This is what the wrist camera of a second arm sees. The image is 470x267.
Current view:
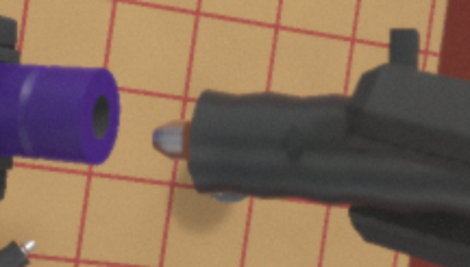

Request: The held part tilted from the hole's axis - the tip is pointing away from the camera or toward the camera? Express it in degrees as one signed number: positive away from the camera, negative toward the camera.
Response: 0
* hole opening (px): [101, 116]
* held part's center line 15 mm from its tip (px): [274, 145]
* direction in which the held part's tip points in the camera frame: [-0.89, -0.04, 0.45]
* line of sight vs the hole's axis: 66°
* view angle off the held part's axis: 70°
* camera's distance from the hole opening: 11.7 cm
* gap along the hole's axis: 7.8 mm
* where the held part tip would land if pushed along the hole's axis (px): [100, 133]
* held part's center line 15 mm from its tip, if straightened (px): [274, 148]
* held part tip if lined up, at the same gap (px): [157, 121]
